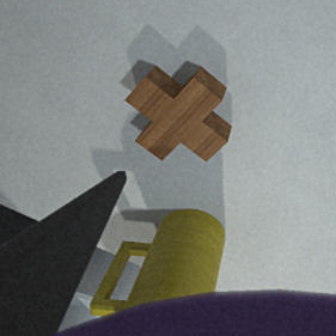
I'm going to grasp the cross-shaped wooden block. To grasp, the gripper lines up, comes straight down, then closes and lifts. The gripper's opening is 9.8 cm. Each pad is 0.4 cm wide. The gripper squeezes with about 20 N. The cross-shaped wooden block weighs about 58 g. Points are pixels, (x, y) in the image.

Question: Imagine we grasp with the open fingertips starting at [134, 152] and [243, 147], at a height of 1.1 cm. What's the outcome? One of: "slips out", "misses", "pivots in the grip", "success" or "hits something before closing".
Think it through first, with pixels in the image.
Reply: Way in: clear.
The fingers overlap it by 1.4 cm from their tips.
They meet a corner or a slope.
That's too steep for friction to hold.
Answer: slips out
